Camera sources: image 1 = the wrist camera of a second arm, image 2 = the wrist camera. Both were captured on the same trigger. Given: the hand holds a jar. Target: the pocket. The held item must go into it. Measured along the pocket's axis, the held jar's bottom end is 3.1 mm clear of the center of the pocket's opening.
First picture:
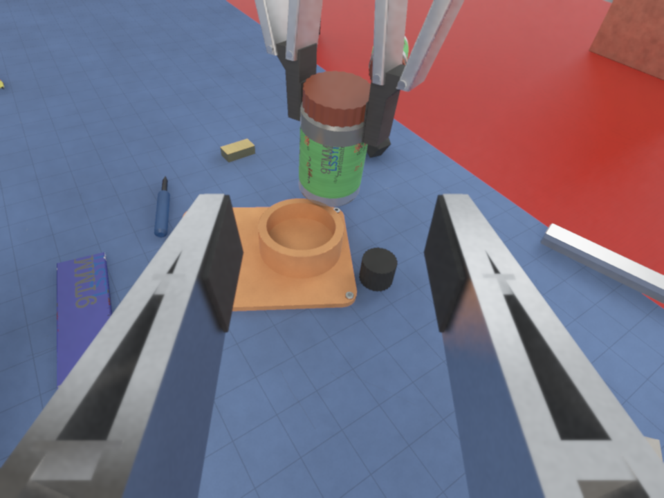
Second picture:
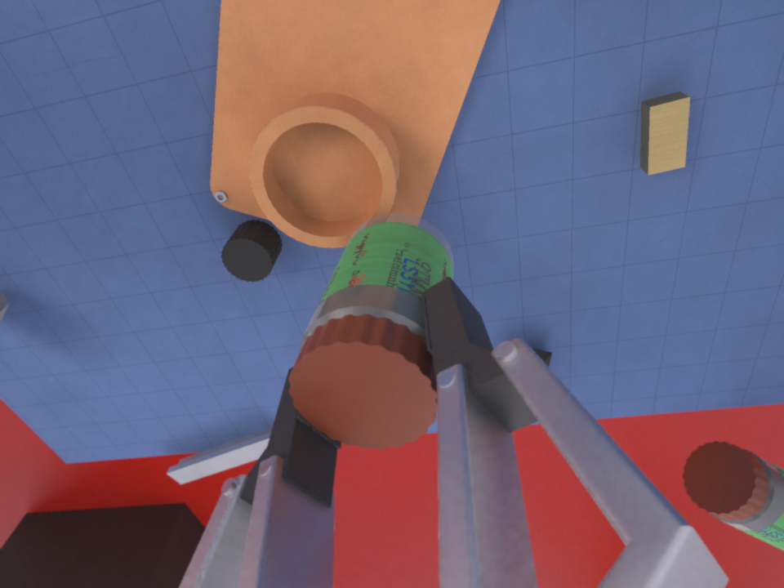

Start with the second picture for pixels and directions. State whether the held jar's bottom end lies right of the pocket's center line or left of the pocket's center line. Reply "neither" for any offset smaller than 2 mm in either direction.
Right

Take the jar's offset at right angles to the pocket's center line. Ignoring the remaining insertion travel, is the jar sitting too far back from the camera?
Yes.

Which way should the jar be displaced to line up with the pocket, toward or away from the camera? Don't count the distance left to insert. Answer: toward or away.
toward

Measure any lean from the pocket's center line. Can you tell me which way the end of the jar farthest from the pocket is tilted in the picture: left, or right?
Left

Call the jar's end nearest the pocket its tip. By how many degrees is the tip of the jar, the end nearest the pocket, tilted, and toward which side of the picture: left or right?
5.3° to the right
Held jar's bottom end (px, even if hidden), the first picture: [329, 186]
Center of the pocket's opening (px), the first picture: [301, 225]
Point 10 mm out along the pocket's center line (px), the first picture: [301, 214]
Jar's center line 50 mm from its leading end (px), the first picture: [334, 130]
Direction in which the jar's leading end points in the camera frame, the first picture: [-0.08, 0.64, 0.76]
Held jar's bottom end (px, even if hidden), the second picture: [399, 260]
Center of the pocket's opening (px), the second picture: [322, 184]
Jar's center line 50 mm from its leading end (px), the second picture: [379, 335]
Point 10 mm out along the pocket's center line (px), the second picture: [318, 194]
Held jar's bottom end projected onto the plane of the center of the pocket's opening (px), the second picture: [400, 256]
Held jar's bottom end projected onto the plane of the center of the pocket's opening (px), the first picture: [328, 190]

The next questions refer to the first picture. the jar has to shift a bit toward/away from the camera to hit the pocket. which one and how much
toward, 40.5 mm
